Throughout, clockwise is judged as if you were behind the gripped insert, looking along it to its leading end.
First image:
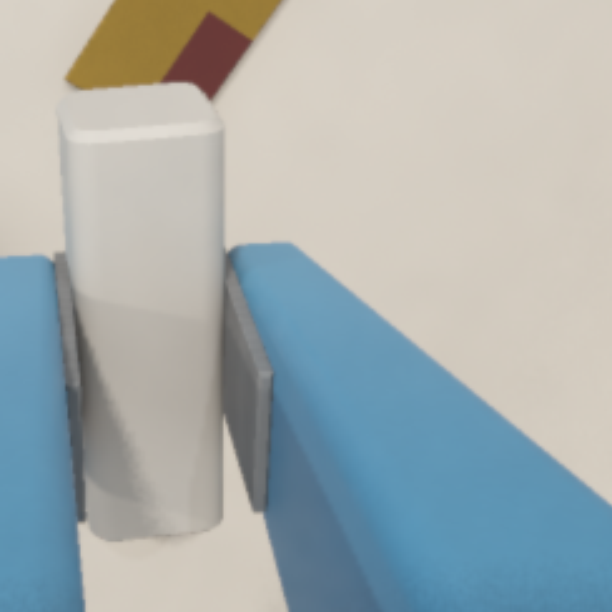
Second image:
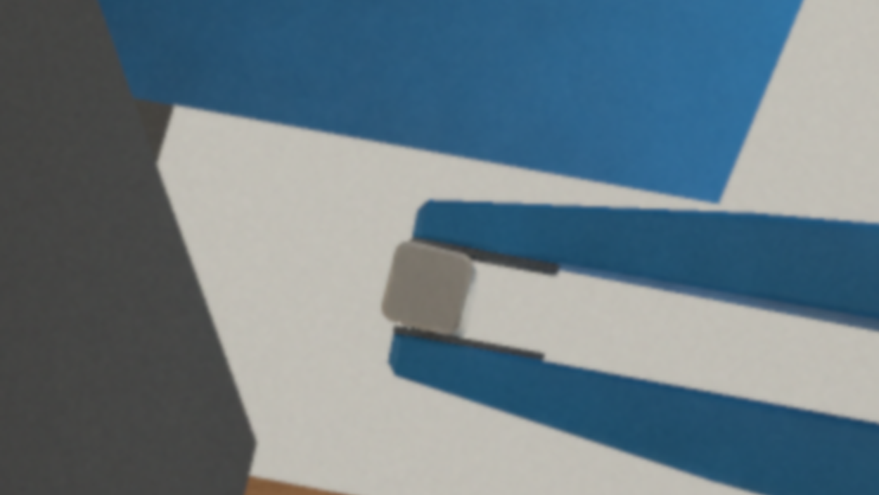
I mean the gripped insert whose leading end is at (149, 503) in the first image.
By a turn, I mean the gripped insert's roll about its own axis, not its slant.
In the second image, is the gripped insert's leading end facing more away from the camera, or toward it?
Toward
